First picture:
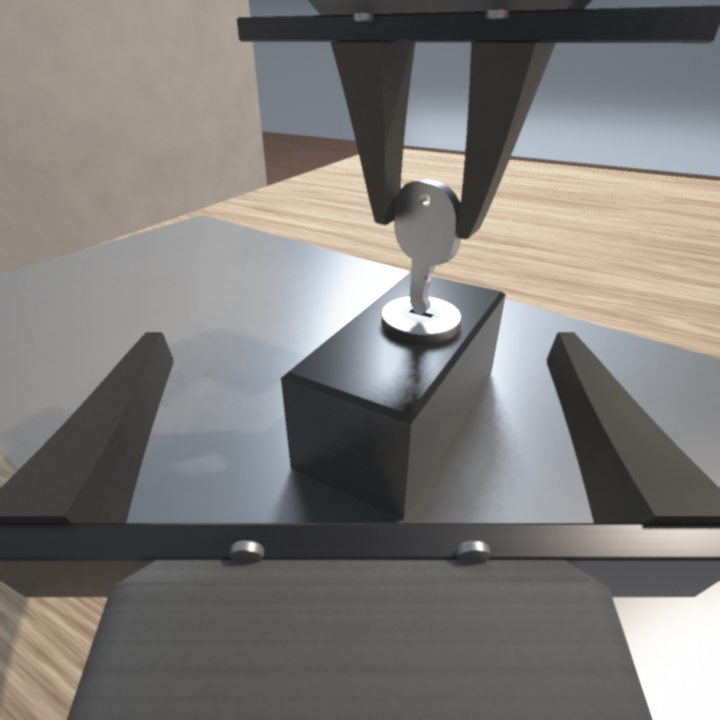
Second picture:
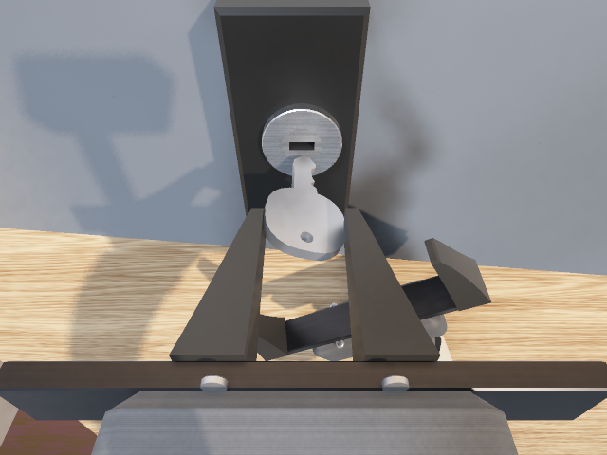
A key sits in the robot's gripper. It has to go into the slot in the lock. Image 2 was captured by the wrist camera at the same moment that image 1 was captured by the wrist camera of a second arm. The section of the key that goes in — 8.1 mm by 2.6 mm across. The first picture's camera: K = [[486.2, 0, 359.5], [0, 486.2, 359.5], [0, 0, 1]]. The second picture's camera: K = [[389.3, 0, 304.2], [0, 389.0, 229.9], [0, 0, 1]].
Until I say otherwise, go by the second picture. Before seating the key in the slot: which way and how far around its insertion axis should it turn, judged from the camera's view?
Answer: counterclockwise 19°
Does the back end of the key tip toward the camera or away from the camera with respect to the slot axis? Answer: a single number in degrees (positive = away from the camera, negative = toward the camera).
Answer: 0
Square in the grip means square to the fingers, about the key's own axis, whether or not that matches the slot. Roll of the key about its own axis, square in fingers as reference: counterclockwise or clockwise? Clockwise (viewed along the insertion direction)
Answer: clockwise
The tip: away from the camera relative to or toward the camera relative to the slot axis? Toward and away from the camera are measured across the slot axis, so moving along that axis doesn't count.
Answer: away
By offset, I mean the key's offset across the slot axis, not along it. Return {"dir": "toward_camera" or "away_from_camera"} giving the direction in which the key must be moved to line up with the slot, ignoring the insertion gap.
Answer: {"dir": "toward_camera"}
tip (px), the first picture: (419,312)
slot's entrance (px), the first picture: (421,313)
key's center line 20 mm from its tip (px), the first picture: (424,257)
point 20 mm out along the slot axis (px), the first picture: (425,260)
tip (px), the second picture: (304,159)
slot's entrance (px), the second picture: (301,146)
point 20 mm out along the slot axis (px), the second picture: (301,183)
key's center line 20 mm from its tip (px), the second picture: (304,197)
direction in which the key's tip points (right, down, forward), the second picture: [0.00, -0.73, 0.69]
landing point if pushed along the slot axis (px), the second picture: (304,155)
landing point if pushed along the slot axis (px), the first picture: (419,318)
